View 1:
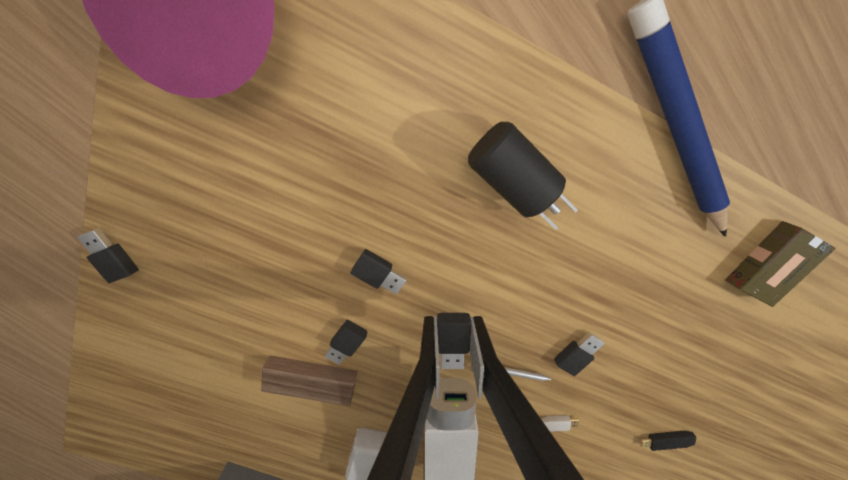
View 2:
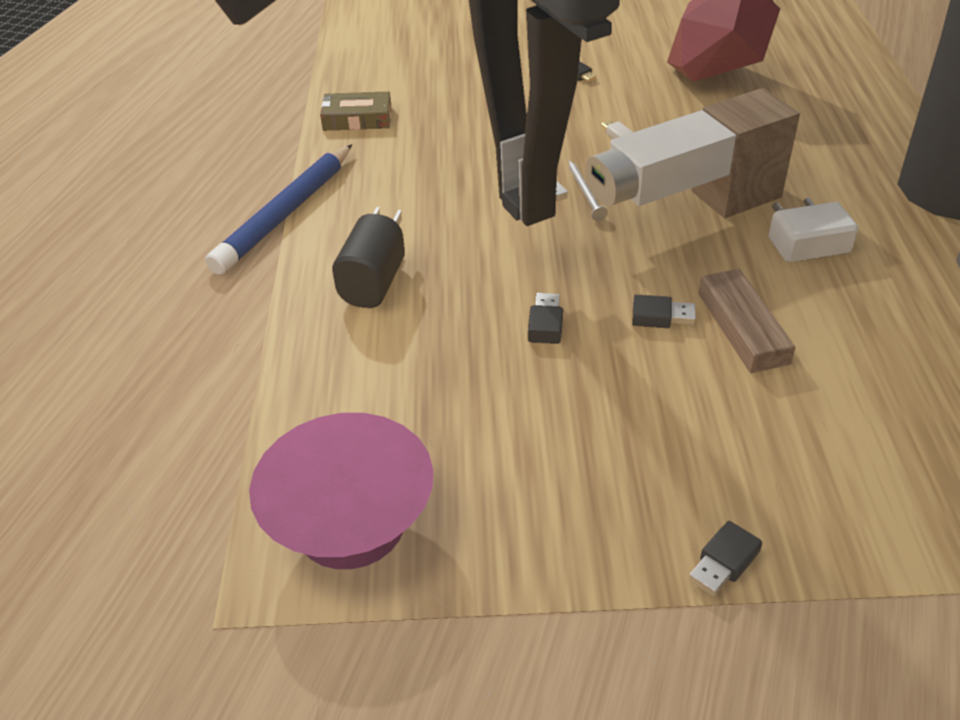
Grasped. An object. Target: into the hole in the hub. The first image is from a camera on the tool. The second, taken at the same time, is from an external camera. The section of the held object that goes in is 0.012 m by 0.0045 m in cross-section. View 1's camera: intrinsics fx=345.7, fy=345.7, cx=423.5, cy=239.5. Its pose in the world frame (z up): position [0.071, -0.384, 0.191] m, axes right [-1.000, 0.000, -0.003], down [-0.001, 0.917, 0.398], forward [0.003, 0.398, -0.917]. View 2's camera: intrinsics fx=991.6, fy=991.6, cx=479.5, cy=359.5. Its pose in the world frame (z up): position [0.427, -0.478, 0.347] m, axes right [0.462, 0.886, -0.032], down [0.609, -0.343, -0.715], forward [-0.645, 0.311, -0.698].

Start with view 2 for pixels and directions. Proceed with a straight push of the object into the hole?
Not yet. Move the object 0.7 mm up in the image and 3.2 mm farther from the camera. Then slide it straight in.
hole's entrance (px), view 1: [455, 396]
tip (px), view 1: [451, 366]
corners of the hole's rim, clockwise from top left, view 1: [444, 393], [466, 393], [467, 400], [444, 400]
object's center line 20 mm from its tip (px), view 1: [453, 336]
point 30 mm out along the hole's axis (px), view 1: [457, 355]
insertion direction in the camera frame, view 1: [0.00, 0.92, 0.40]
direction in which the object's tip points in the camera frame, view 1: [0.00, 0.92, 0.40]
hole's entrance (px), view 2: [598, 175]
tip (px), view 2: [562, 189]
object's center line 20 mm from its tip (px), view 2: [528, 200]
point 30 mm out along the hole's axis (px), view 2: [549, 191]
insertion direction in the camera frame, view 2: [0.89, -0.34, 0.31]
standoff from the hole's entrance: 24.3 mm
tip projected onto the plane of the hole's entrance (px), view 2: [601, 176]
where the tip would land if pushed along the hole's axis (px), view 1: [450, 399]
